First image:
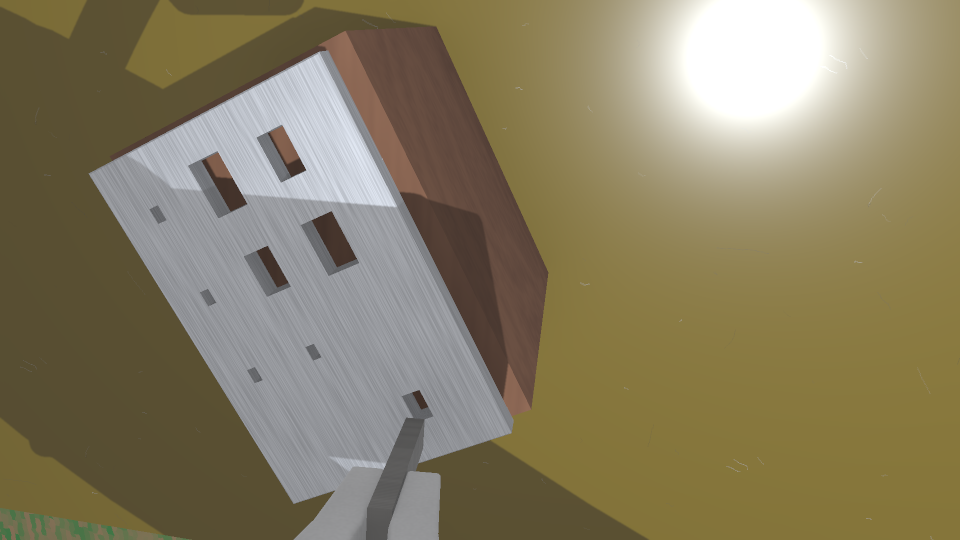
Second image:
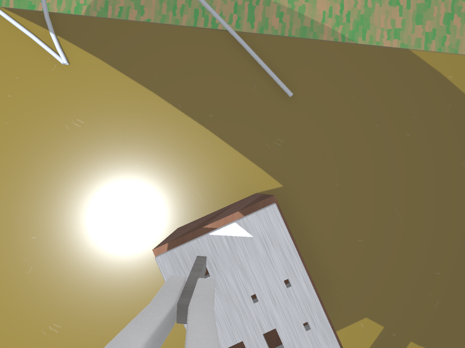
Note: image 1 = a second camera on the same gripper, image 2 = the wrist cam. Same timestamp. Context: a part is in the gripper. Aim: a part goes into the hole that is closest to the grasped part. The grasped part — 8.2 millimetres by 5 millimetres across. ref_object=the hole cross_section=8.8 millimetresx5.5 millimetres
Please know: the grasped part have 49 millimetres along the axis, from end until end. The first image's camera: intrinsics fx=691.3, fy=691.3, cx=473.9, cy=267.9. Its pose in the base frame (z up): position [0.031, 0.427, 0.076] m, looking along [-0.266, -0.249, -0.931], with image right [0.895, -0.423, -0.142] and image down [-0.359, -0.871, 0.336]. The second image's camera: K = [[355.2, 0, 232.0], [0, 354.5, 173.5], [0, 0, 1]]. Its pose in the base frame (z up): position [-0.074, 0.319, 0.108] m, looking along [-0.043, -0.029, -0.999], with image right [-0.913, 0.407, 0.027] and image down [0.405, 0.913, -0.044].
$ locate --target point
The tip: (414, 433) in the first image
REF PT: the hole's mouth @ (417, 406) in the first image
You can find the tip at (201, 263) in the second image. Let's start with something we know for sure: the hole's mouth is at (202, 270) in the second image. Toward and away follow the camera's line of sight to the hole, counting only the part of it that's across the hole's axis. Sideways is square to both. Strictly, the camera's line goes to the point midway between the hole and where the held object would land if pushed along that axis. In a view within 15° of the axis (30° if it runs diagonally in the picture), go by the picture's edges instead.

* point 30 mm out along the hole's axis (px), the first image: (389, 473)
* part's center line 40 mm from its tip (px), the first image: (387, 506)
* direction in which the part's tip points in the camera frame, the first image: [0.06, -0.15, 0.99]
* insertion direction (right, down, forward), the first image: [0.14, -0.34, 0.93]
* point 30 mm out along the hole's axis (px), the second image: (198, 286)
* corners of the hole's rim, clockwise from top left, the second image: (194, 265), (203, 261), (210, 276), (200, 280)
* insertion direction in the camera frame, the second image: [-0.03, 0.04, 1.00]
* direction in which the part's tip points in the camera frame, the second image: [0.06, -0.15, 0.99]
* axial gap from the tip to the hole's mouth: 5.3 mm
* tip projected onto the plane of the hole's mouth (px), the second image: (202, 261)
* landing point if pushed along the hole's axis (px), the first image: (418, 422)
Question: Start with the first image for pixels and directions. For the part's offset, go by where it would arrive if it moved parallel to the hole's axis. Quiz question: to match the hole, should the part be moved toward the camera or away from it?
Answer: Toward it
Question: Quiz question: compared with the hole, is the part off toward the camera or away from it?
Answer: Away from it
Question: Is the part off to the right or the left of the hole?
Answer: It's off to the right.
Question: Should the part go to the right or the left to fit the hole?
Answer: It should go to the left.
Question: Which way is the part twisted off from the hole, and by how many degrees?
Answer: Clockwise, 27.6°
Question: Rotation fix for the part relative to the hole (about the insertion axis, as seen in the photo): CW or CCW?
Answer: CCW
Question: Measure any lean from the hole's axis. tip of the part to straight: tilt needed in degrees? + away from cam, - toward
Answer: -12.1°
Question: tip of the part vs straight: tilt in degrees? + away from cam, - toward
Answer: +12.1°
